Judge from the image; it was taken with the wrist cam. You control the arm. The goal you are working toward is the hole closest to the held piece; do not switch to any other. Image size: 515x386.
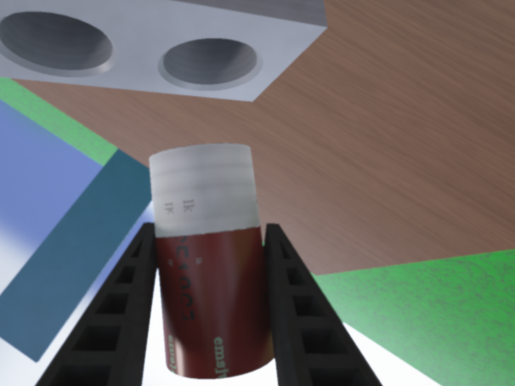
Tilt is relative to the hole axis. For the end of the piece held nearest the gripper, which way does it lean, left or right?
right
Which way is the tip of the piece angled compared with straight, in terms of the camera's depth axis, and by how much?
Toward the camera, 6°
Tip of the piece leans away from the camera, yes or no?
No
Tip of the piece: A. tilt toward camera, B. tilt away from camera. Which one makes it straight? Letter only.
B
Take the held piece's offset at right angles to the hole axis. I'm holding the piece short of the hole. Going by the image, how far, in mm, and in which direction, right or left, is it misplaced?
4.7 mm, left
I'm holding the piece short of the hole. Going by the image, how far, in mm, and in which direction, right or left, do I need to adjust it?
4.7 mm, right
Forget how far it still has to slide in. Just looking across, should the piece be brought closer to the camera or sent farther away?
farther away
